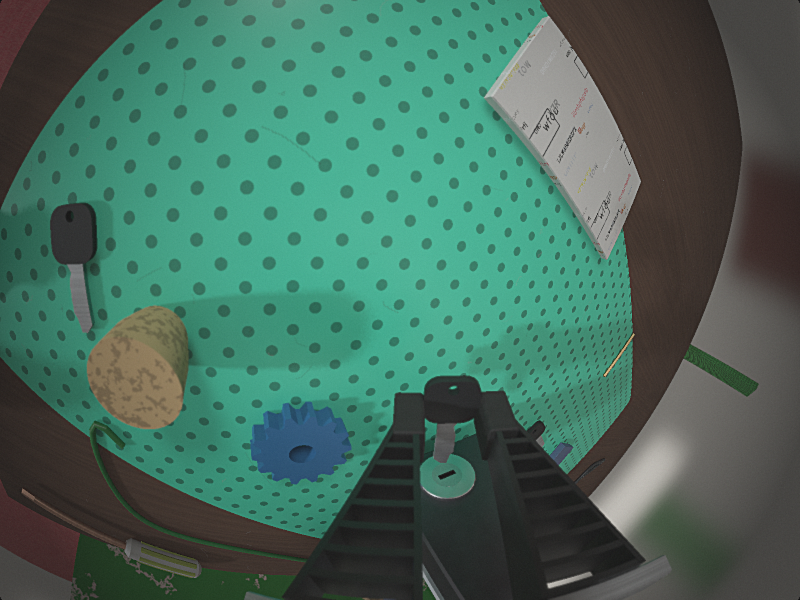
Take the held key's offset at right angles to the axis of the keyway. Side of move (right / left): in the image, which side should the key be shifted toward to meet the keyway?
Right

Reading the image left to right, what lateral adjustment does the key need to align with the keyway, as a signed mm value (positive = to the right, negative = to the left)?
+2.8 mm

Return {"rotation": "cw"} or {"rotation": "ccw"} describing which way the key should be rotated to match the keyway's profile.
{"rotation": "ccw"}

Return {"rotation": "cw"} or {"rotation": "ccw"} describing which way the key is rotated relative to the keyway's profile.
{"rotation": "cw"}

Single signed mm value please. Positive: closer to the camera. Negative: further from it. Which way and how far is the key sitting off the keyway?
5.9
